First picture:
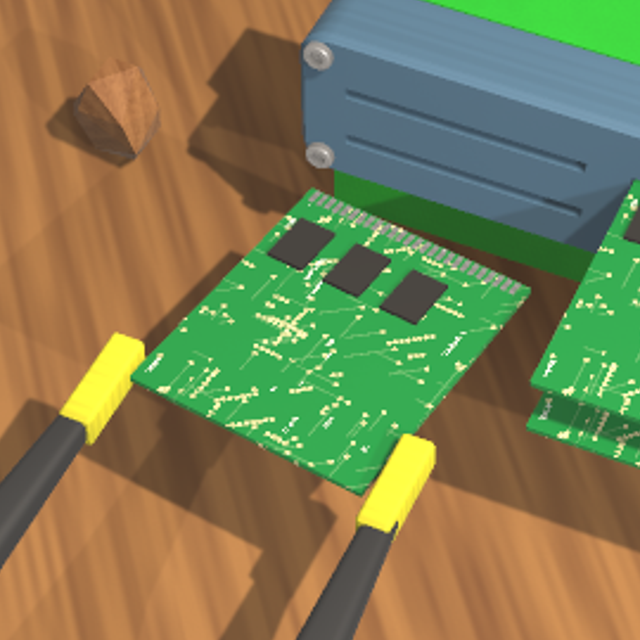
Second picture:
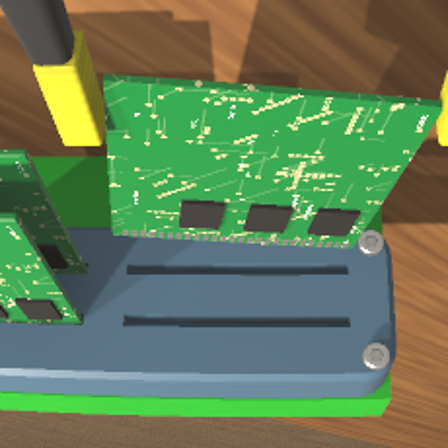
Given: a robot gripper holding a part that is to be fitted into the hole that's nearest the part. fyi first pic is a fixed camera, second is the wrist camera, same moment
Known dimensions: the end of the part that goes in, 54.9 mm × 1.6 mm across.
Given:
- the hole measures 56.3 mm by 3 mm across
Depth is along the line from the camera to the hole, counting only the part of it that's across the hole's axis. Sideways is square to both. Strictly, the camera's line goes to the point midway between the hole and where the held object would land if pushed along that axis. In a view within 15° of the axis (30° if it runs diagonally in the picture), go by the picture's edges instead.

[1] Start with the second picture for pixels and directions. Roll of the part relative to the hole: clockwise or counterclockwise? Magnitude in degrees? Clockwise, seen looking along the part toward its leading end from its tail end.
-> 0°
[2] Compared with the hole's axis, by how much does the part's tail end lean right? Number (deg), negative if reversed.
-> 8
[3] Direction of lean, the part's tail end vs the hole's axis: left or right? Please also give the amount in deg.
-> right, 8°
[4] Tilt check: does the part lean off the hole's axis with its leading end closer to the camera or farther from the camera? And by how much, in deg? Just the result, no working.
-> farther, 4°
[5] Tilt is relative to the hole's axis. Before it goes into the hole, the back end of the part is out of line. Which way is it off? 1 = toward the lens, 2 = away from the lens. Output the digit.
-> 1
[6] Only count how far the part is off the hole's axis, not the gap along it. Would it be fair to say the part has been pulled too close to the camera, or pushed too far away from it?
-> pulled
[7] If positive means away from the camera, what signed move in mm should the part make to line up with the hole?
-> +1.8 mm
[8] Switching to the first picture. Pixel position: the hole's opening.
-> [461, 175]
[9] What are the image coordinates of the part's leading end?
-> [420, 239]
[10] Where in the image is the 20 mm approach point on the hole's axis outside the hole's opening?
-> [426, 235]
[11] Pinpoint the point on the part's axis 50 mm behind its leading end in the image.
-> [289, 384]
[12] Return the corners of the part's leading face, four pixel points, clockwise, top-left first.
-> [315, 188], [528, 286], [528, 291], [315, 194]
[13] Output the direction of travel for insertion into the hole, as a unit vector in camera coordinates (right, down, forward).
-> [0.38, -0.68, 0.62]
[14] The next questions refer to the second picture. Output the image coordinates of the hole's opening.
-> [237, 269]
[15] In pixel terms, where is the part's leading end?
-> [233, 239]
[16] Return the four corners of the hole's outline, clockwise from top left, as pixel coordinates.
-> [127, 263], [348, 263], [348, 274], [126, 274]
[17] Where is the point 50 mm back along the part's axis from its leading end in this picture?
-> [263, 137]
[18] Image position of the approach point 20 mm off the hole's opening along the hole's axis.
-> [233, 237]
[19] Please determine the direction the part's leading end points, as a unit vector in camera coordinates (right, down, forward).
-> [-0.15, 0.41, 0.90]
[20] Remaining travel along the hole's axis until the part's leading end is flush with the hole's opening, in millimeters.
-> 23.0 mm
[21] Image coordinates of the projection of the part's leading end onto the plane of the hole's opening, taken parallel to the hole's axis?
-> [237, 276]
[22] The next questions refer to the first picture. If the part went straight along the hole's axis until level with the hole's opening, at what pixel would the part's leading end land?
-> [461, 169]
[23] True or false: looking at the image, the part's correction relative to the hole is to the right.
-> True
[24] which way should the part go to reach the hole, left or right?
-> right
